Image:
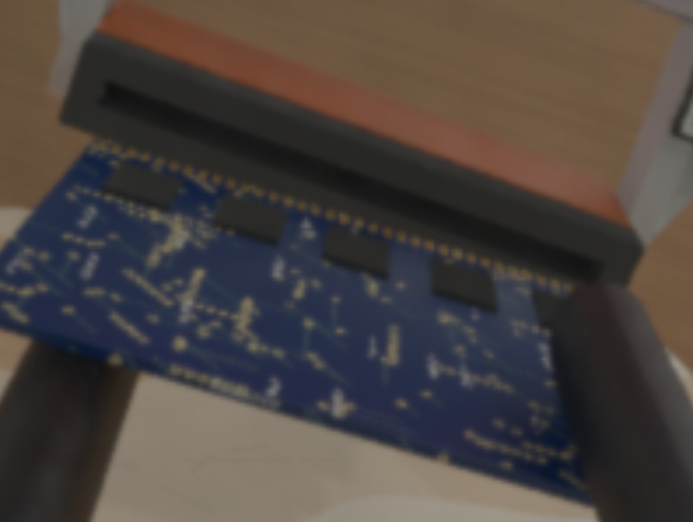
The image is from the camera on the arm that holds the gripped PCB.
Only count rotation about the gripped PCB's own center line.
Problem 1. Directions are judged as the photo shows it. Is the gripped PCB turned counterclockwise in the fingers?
No

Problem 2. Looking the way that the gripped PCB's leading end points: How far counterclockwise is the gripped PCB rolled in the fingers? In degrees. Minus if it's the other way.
-17.4

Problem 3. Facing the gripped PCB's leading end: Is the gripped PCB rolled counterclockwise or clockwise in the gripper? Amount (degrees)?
Counterclockwise, 17.4 degrees

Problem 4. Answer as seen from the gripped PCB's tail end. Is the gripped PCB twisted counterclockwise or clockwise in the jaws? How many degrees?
Clockwise, 17.4 degrees
